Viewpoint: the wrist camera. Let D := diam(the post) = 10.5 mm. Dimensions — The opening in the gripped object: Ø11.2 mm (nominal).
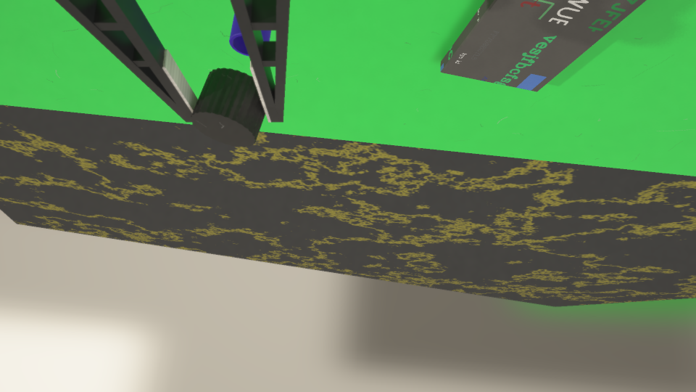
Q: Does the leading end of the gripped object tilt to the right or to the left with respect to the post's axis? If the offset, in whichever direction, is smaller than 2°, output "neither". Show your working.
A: Leading end at [239, 88]
10 mm back along its center line: [226, 121]
If it were straight, that would be at [233, 123]
The difference has a component of 6.9 px to the left
At about 4.11 px/mm, that's 6.9 / 4.11 = 1.7 mm
Its tail end leans asin(1.7 / 10) = 10° that way, so its leading end points to the right
Final answer: right
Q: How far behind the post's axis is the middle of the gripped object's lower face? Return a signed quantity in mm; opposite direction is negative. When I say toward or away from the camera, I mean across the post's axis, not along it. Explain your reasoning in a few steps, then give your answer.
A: Leading end at [239, 88], post at [248, 45]
Gap along the axis ≈ 13.7 mm
Pushed straight on, it lands at [247, 43]
Its miss has a component of 2.6 px toward the viewer
Scale that way ≈ 2.11 px/mm
Offset = 2.6 / 2.11 = 1.2 mm
Final answer: -1.2
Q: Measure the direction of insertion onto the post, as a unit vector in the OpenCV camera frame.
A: [0.09, -0.95, 0.31]
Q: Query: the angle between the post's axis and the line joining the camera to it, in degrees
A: 57°
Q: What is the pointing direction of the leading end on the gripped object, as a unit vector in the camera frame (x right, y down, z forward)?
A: [0.25, -0.91, 0.34]
